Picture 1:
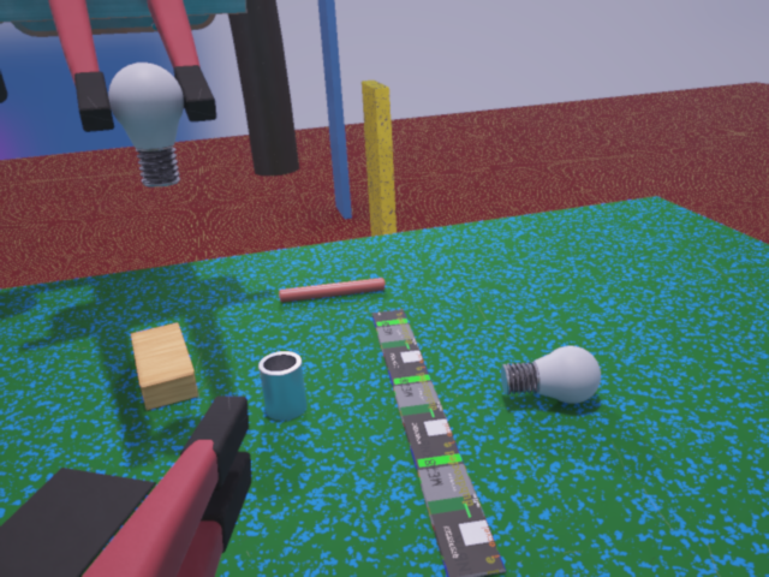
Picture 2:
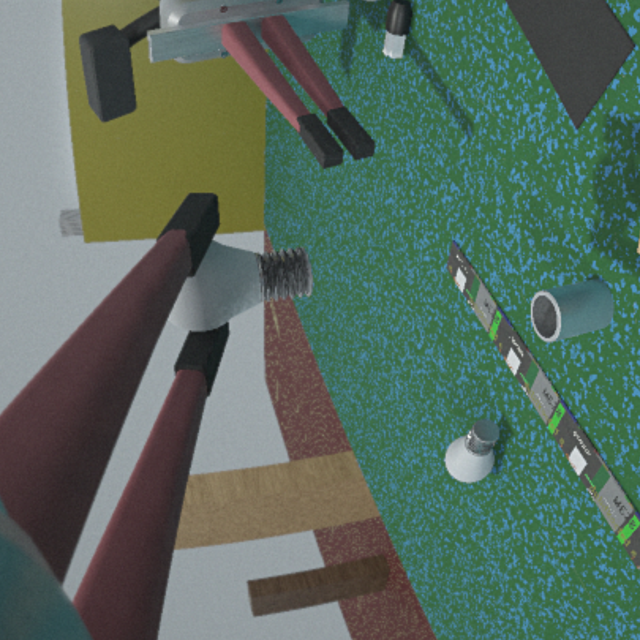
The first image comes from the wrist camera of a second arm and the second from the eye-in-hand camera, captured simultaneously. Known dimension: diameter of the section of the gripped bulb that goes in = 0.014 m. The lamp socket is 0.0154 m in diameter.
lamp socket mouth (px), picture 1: (280, 362)
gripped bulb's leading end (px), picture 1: (161, 182)
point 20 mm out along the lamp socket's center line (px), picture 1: (274, 322)
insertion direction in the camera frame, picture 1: [0.05, 0.90, 0.42]
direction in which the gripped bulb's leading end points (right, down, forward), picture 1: [0.03, 0.91, 0.41]
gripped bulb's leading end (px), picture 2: (307, 271)
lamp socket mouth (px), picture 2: (544, 316)
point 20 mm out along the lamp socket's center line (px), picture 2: (495, 327)
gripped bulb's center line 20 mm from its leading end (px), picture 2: (233, 280)
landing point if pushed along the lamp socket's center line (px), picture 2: (567, 235)
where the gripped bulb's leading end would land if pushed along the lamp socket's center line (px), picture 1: (201, 376)

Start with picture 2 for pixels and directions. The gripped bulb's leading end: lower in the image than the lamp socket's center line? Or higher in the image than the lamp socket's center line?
higher

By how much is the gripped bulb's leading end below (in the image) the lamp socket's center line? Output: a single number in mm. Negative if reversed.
-25.5
